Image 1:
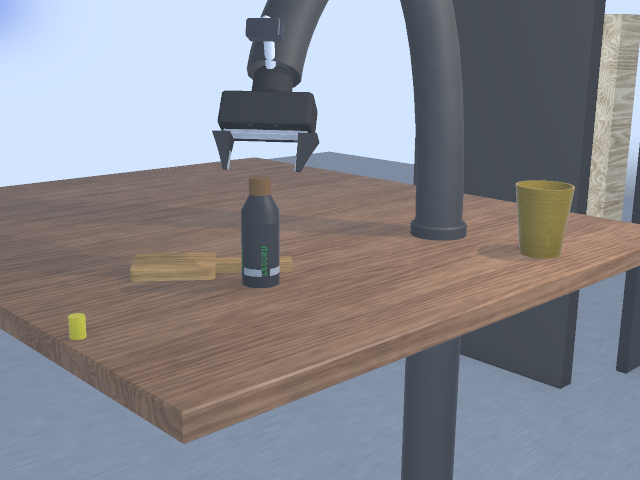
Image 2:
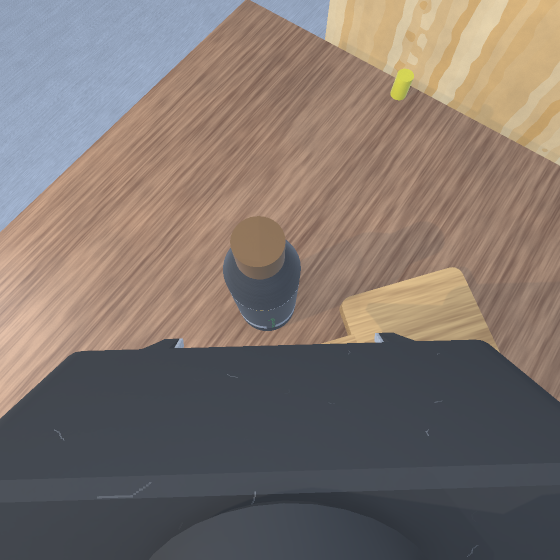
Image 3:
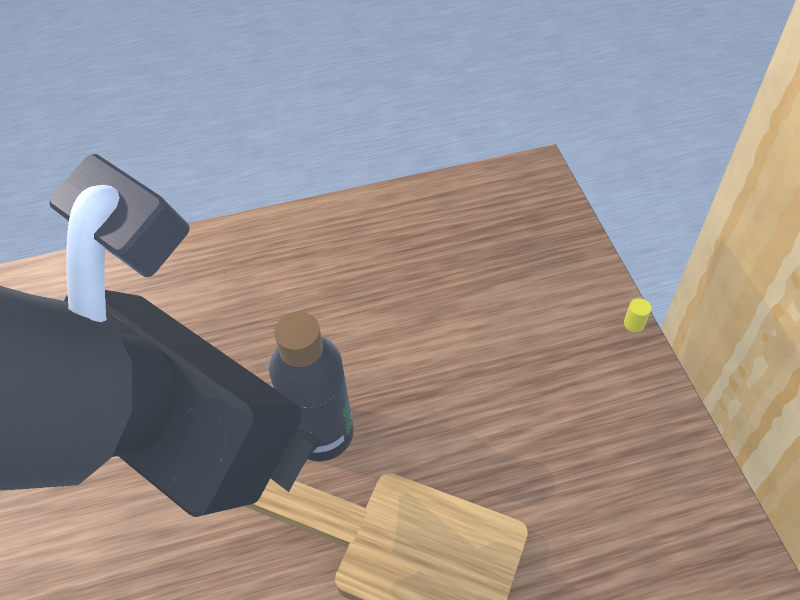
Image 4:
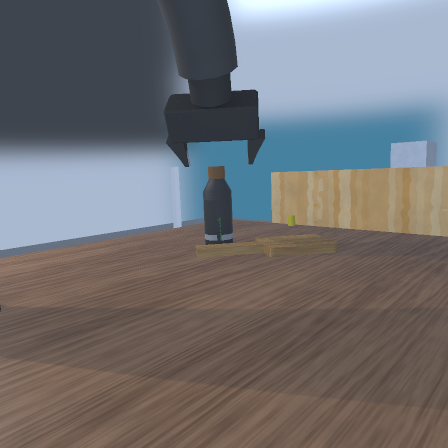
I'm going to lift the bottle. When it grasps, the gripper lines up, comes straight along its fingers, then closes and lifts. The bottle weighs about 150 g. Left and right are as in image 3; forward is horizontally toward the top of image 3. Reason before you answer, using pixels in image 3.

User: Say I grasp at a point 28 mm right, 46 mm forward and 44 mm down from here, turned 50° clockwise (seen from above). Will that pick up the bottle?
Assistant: Open fingertips: [315, 311] and [312, 425]
Their height above the table: 93 mm
Way in: clear.
The fingers overlap it by 36 mm from their tips.
Width at the pads: 47 mm
Once gripped, the pads press on it about 5° from head-on.
Weight: about 150 g
Center of mass: [312, 393]
The pads can hold that.
Answer: Yes
